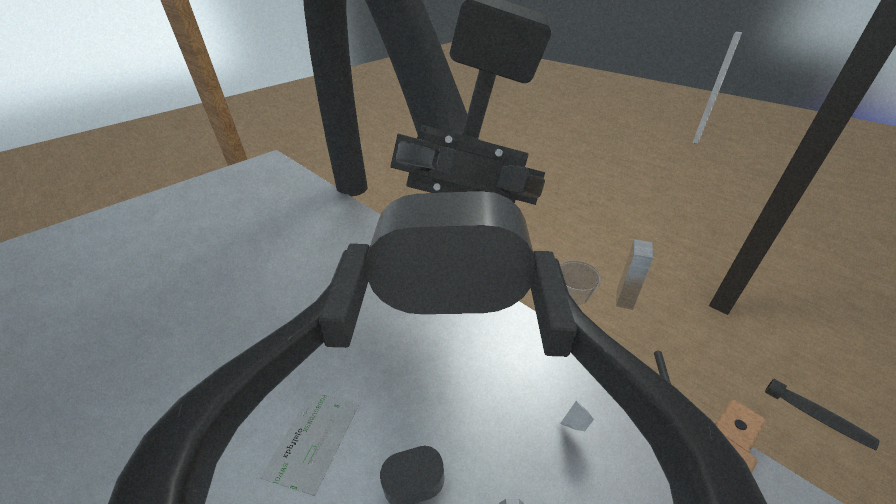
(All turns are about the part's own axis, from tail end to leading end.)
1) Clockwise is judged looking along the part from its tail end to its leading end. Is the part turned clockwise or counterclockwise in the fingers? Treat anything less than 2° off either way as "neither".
counterclockwise

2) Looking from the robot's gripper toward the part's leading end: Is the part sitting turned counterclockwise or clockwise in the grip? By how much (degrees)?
counterclockwise, 5°
